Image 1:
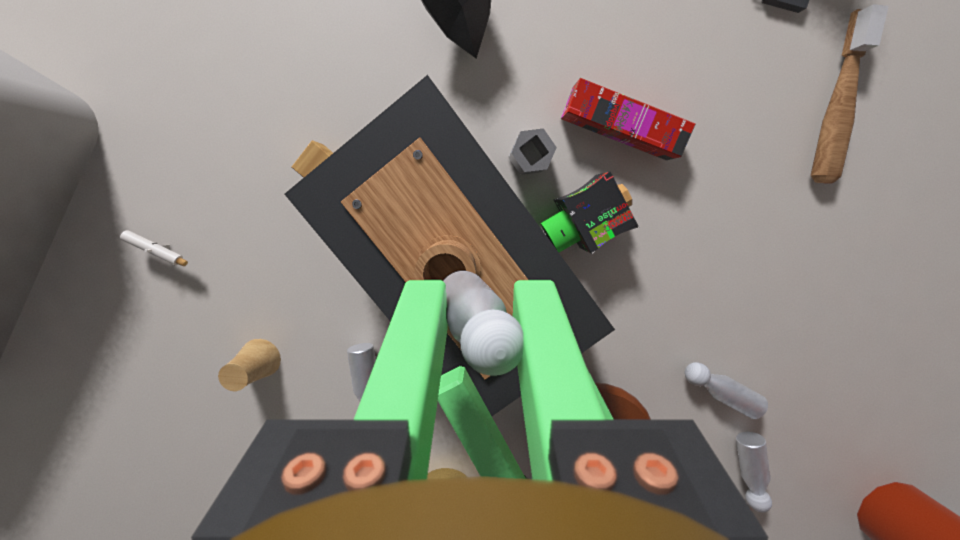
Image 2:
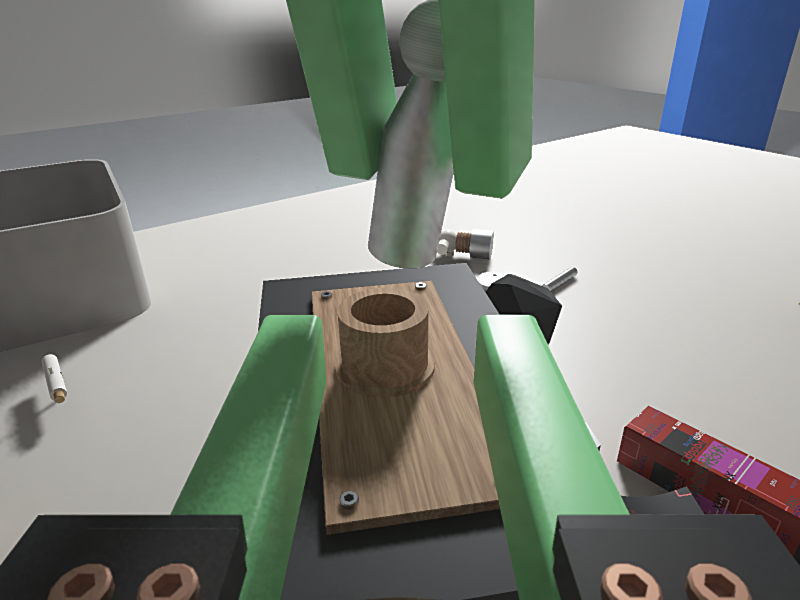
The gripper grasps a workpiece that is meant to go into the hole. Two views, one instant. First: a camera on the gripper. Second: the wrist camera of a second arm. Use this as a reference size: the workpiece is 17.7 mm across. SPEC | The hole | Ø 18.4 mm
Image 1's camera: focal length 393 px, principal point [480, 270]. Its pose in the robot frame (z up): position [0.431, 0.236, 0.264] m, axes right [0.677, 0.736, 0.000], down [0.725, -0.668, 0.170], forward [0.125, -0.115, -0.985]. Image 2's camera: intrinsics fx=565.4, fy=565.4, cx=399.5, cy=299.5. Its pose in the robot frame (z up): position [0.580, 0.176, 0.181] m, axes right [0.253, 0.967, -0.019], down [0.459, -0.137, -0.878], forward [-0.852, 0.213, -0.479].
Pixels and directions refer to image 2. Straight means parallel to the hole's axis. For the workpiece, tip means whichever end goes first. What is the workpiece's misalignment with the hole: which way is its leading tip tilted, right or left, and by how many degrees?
Left, 9.4 degrees
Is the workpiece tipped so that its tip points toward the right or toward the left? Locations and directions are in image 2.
Its tip points toward the left.
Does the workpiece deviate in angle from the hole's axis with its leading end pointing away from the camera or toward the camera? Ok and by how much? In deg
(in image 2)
5.9° away
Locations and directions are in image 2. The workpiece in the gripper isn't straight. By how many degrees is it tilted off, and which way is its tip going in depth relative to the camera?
5.9°, tip away from the camera
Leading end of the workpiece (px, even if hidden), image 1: [462, 294]
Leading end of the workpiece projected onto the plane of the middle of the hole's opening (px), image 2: [403, 320]
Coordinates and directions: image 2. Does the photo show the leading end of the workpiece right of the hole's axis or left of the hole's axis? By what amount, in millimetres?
5.5 mm right
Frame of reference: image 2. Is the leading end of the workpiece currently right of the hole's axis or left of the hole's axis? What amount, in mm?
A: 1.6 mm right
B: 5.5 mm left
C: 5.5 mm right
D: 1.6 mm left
C
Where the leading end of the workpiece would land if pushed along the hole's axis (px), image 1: [464, 282]
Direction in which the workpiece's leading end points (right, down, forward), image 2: [-0.15, 0.82, 0.56]
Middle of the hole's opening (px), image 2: [383, 308]
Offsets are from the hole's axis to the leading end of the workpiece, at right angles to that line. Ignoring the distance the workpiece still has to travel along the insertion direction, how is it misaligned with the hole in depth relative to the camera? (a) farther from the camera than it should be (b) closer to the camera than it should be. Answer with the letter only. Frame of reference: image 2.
b
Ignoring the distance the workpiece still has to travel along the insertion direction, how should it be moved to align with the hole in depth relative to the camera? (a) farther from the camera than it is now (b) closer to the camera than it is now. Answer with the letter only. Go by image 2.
a
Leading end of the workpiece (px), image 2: [401, 251]
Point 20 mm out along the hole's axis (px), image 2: [380, 243]
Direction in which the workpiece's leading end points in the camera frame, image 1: [-0.19, -0.17, 0.97]
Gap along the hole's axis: 20.7 mm
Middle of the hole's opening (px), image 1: [444, 274]
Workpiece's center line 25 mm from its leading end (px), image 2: [417, 157]
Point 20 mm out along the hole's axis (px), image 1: [440, 284]
